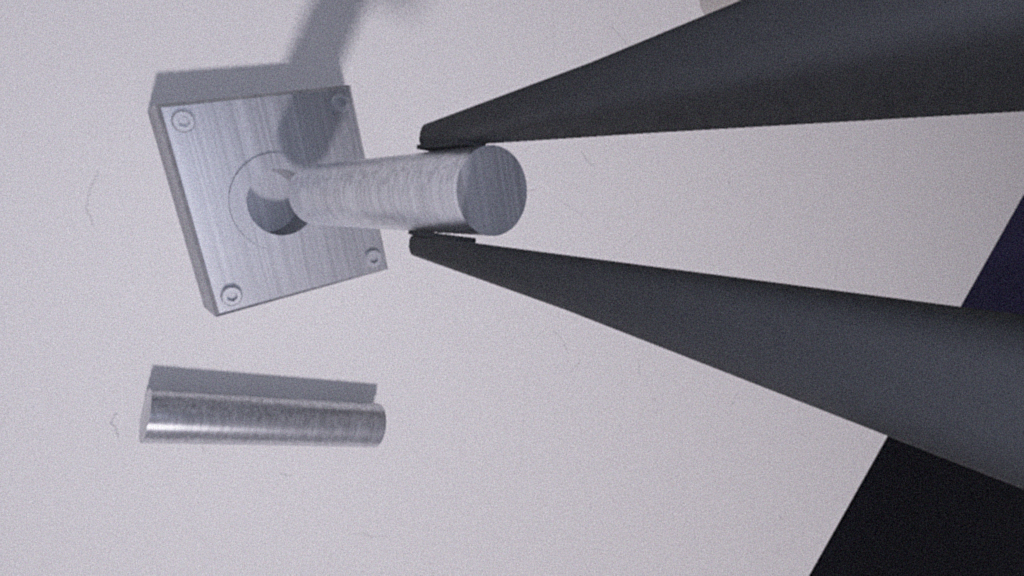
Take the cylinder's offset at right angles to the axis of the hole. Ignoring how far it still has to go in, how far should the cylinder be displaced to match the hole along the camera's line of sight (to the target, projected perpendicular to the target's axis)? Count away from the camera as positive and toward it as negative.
-2.1 mm
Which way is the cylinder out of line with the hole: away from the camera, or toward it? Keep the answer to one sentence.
It is out of line away from the camera.
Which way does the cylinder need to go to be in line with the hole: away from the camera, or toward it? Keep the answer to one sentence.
It needs to go toward the camera.
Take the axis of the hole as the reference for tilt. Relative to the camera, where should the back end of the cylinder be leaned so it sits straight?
Toward the camera
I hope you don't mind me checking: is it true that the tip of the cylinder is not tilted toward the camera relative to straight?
No
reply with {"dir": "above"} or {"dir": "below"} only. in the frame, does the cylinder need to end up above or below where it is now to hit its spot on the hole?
{"dir": "below"}
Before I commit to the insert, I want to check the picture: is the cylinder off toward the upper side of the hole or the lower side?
It's off toward the upper side in the picture.
